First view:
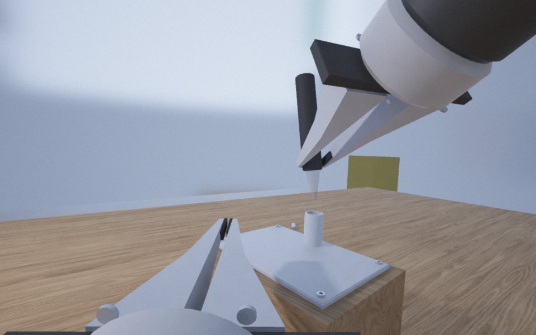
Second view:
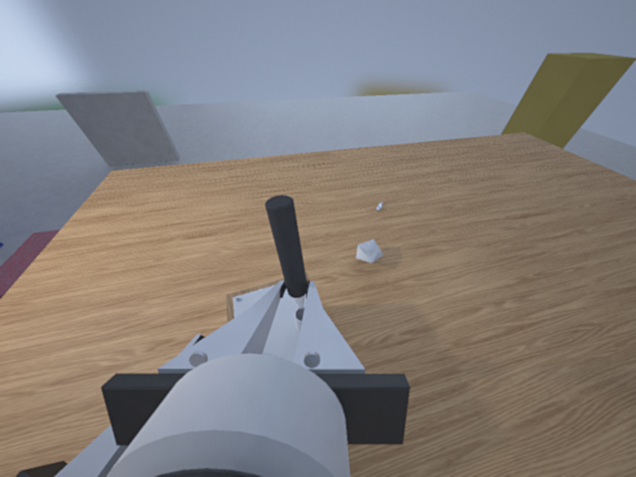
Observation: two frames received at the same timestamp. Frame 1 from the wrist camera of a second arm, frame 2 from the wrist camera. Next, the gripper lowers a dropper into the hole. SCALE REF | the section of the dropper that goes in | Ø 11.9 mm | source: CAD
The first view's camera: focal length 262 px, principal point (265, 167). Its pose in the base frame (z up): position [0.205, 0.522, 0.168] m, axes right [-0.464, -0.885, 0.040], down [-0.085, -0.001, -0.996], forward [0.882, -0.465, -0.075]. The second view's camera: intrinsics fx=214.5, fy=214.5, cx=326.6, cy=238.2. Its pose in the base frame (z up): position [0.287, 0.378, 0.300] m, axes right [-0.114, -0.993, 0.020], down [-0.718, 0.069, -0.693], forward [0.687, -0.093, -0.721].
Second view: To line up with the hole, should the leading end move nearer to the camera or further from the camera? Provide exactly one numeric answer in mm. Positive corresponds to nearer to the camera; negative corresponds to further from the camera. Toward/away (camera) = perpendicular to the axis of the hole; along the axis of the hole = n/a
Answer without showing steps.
0
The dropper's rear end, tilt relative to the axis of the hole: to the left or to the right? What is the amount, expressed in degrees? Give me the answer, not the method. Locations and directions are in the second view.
Left, 2.2°
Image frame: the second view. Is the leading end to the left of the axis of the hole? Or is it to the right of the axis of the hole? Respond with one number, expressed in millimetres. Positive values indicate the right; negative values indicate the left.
0
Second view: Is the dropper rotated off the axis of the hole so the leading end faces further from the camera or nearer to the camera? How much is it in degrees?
Nearer, 8.9°
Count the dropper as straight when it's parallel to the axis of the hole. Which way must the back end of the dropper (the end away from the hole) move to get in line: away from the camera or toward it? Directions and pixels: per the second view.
Toward it
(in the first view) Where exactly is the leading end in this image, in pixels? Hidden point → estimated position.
(315, 199)
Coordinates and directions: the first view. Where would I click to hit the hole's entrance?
(314, 212)
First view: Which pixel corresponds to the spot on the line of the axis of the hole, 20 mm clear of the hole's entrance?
(315, 188)
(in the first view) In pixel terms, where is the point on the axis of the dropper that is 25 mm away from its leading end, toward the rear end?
(312, 168)
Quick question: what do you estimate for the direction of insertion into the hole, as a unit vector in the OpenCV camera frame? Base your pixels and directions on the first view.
[-0.04, 1.00, 0.07]
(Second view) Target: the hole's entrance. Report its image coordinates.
(302, 314)
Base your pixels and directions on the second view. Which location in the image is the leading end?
(301, 308)
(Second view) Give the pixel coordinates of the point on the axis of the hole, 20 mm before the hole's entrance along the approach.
(301, 303)
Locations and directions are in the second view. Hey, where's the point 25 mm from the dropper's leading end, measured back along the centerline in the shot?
(297, 289)
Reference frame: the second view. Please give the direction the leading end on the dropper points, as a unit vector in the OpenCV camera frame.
[0.05, 0.79, 0.61]
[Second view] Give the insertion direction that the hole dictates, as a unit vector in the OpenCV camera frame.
[-0.02, 0.69, 0.72]
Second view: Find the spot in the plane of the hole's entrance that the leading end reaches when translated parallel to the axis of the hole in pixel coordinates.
(302, 314)
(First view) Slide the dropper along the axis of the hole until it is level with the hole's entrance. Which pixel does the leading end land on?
(314, 212)
